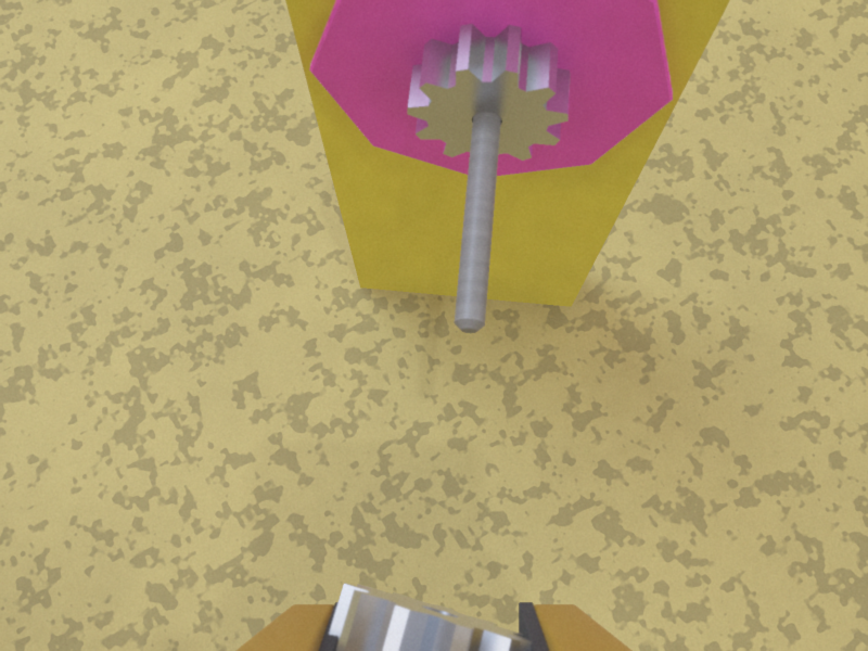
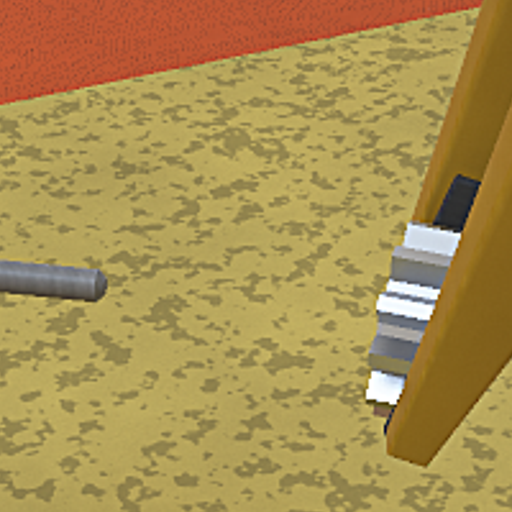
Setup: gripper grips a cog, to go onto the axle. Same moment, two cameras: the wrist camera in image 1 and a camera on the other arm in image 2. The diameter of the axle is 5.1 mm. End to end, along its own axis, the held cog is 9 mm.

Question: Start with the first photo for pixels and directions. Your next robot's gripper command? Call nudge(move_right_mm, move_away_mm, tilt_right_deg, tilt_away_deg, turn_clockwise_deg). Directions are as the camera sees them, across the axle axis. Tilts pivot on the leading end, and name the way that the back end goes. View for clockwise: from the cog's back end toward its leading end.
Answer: nudge(0.7, 0.0, 10, -1, 0)
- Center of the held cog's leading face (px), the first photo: (440, 611)
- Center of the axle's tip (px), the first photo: (468, 330)
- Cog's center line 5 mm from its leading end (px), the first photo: (430, 647)
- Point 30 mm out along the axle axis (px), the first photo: (452, 519)
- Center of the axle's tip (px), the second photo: (105, 286)
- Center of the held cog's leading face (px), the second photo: (394, 317)
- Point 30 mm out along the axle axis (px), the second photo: (305, 306)
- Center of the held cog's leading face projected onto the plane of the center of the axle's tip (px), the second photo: (104, 288)
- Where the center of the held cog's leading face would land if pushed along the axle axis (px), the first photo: (464, 330)
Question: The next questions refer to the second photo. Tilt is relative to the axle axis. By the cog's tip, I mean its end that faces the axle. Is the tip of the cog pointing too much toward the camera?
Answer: No
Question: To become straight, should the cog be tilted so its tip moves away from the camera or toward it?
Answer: It should be tilted so its tip moves toward the camera.
